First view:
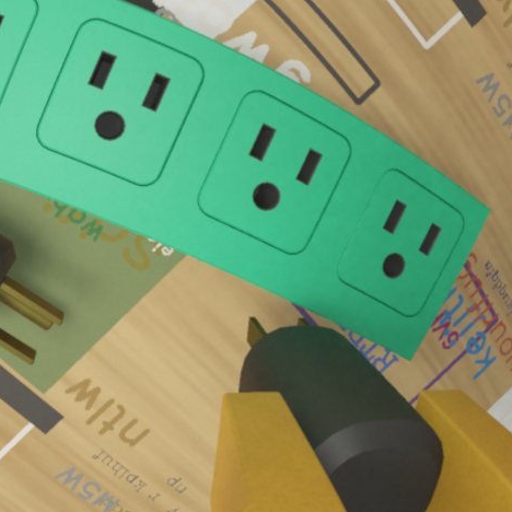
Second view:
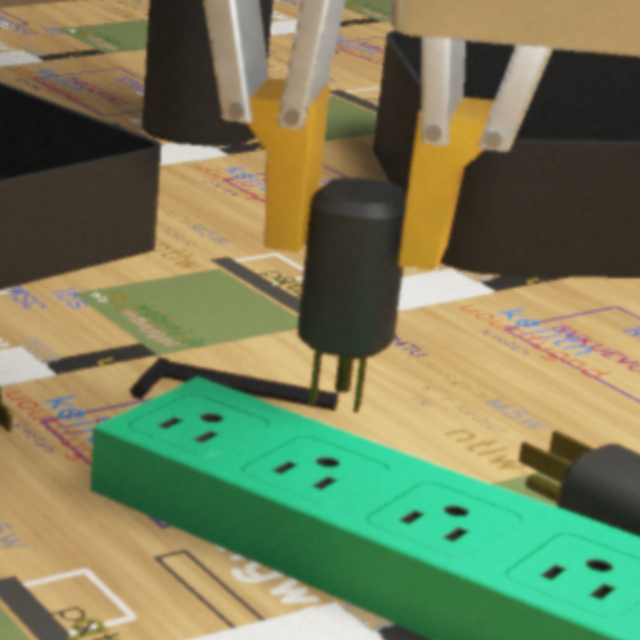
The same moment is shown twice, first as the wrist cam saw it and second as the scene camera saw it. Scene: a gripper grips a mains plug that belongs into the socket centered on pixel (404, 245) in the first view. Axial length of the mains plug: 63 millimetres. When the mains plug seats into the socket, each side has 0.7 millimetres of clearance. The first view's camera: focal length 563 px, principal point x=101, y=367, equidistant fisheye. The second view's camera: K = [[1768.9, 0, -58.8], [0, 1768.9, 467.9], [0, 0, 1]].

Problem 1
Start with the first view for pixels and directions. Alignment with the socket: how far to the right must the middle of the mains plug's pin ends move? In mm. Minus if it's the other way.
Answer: +34

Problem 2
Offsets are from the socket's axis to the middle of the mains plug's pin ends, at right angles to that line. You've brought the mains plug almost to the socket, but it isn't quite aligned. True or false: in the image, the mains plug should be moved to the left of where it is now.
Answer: False

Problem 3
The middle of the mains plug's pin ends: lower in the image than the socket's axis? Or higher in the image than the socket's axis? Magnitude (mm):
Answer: lower, 28 mm

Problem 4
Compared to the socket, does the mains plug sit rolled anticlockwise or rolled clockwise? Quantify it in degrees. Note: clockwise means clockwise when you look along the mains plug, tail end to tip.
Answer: anticlockwise, 22°

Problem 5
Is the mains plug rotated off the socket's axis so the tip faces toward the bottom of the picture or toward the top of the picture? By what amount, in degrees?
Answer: 0°
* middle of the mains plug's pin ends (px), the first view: x=272, y=347
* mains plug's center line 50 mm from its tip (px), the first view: x=347, y=460
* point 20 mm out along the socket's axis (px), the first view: x=445, y=266
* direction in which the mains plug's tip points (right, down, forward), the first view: [0.00, -0.42, 0.91]
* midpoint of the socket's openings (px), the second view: x=199, y=424
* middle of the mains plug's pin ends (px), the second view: x=338, y=398
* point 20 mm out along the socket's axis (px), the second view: x=204, y=359
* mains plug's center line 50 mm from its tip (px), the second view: x=357, y=234
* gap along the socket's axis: 2 mm
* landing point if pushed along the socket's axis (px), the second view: x=337, y=405
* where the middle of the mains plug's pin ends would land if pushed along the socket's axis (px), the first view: x=270, y=344

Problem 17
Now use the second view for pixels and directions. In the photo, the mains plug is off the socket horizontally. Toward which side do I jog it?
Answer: The left side

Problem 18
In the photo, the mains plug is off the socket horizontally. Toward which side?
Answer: The right side
